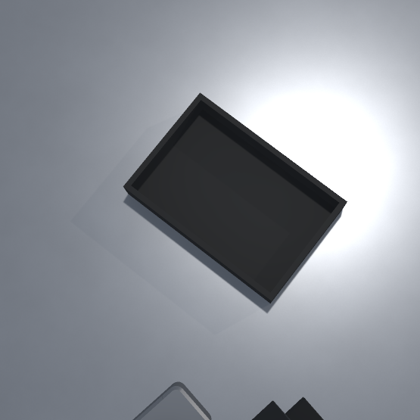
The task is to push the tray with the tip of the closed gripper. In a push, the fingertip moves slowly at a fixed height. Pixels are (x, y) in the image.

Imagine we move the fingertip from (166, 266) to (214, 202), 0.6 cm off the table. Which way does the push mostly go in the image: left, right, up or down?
up

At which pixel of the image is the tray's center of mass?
(235, 198)

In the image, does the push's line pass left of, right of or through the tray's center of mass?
Left of it

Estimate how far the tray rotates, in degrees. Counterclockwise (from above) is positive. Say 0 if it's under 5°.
-9
